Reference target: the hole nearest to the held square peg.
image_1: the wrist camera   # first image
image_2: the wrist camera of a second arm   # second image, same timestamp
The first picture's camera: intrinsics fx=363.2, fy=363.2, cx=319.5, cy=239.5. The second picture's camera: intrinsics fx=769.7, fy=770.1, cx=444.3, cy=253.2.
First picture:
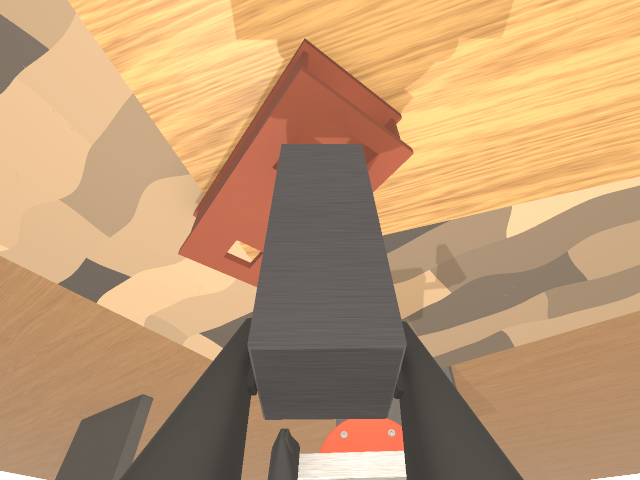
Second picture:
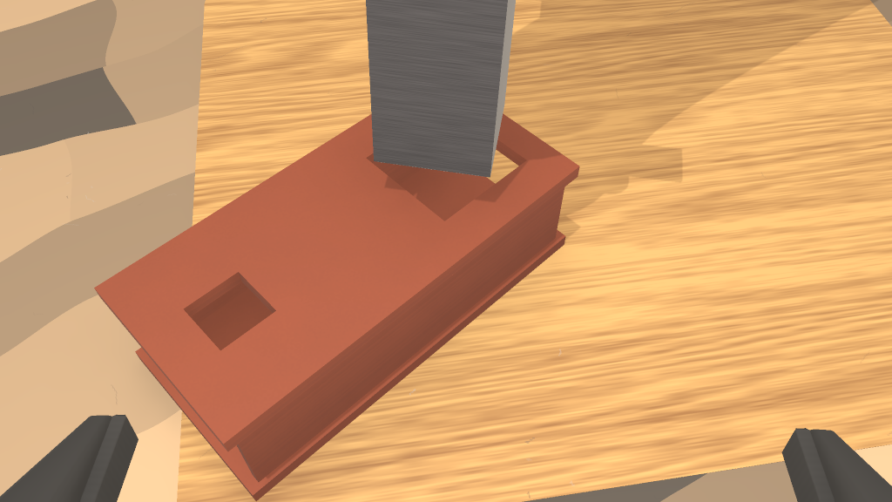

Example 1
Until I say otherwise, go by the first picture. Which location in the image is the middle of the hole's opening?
(324, 160)

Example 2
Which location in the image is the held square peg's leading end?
(321, 178)

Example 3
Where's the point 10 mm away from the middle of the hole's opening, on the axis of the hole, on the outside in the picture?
(324, 172)

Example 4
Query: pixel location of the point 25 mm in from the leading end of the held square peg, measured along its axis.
(322, 208)

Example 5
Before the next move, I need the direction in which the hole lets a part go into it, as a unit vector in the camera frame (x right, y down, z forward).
[0.01, -0.71, 0.71]

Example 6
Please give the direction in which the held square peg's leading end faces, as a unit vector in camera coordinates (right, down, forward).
[-0.01, -0.64, 0.77]

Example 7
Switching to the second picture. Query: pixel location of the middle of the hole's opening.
(446, 159)

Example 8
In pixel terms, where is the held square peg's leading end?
(441, 134)

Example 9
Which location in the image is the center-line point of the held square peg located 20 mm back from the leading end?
(443, 81)

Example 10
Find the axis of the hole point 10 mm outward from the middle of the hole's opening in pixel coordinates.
(446, 137)

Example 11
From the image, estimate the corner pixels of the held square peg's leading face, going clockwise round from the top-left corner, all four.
(400, 95), (501, 108), (488, 177), (376, 161)

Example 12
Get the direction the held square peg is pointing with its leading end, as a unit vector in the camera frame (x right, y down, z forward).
[-0.03, 0.67, 0.74]

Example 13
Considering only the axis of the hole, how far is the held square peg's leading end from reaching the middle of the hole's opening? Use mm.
12.7 mm

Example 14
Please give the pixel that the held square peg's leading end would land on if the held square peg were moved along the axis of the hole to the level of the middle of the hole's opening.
(441, 162)

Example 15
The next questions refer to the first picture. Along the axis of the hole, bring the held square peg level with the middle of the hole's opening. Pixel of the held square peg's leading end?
(321, 163)

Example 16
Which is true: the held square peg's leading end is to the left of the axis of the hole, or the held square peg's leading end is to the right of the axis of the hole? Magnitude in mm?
left, 1.2 mm

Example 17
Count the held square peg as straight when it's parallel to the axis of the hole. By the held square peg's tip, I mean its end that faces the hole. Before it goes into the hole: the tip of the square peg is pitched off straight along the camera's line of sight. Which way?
Away from the lens

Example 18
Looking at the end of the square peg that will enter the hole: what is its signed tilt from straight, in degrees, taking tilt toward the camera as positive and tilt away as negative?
-5°

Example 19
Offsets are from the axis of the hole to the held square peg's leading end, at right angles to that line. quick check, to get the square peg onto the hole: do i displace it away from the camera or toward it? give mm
toward the camera, 1.6 mm

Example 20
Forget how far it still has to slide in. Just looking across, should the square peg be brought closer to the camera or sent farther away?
closer

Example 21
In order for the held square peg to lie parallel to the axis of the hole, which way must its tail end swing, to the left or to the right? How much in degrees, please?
left, 1°

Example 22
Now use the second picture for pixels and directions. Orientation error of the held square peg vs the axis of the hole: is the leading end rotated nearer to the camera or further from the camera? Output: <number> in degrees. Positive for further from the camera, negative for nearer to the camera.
-5

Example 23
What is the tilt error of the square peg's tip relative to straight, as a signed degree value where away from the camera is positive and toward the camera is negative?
-5°
